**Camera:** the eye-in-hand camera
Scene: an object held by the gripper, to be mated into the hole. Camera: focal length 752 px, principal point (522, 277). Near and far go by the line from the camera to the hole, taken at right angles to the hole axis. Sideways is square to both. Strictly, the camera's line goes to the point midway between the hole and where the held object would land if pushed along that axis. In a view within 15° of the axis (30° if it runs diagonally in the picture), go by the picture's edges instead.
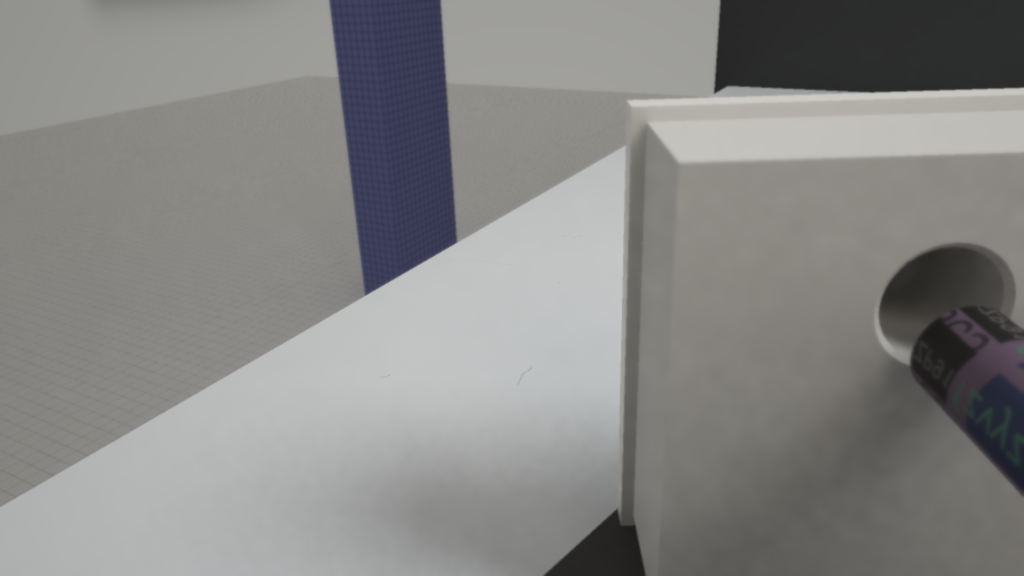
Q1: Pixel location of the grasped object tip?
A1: (960, 349)

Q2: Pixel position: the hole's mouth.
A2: (944, 307)

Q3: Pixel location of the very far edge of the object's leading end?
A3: (991, 375)

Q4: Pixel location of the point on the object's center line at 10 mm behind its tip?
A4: (1005, 391)

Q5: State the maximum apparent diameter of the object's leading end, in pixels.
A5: 111 px

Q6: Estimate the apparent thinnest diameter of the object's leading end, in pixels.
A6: 79 px

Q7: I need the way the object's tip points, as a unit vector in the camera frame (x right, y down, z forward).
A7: [-0.05, -0.43, 0.90]

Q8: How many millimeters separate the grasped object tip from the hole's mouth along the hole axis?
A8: 3 mm

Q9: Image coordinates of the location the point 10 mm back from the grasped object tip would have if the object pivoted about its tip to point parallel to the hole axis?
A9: (1003, 387)

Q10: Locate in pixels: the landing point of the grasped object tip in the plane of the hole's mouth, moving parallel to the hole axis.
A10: (950, 340)

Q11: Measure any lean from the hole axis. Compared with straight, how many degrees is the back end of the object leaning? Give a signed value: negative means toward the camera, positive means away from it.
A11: +4°

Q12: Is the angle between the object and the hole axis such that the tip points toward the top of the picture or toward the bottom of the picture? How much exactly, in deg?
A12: Up, 1°

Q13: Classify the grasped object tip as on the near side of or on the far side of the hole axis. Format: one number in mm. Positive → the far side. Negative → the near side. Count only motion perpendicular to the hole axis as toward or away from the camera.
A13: 5

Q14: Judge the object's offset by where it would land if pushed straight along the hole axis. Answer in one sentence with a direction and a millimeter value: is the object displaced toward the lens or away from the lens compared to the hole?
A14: It is displaced 5 mm away from the lens.

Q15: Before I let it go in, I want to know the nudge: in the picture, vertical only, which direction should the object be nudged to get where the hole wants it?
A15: Up

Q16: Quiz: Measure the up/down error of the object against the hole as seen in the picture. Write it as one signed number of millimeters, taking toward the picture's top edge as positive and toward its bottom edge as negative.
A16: -3 mm
